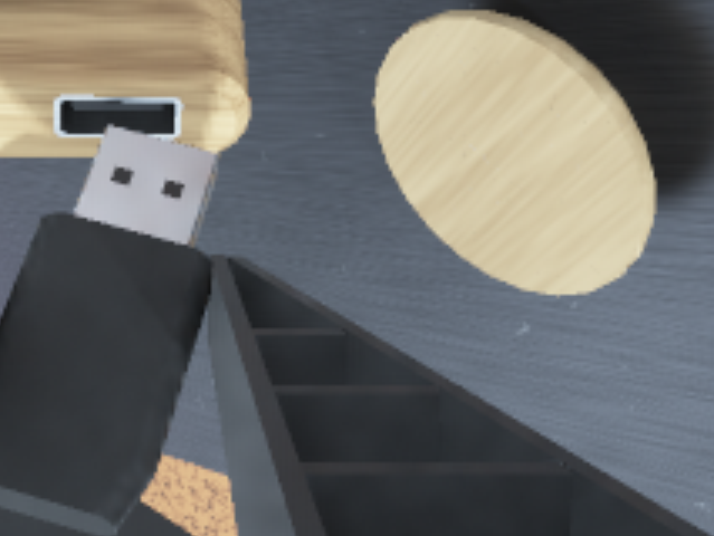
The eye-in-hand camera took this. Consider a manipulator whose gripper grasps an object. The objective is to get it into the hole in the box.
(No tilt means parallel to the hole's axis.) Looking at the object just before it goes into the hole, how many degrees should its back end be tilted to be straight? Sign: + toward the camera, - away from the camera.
+12°
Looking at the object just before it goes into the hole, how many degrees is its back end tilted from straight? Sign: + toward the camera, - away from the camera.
-12°
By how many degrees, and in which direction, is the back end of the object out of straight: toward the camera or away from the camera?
12°, away from the camera
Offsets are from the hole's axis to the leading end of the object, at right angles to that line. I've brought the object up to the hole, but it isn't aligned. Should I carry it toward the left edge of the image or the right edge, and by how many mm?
The left edge, 4.7 mm
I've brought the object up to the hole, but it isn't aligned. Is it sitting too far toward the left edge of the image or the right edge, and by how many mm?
The right edge, 4.7 mm
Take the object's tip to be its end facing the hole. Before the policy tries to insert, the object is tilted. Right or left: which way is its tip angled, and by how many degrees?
Right, 17 degrees
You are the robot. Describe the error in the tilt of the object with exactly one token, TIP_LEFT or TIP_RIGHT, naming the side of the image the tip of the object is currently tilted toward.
TIP_RIGHT
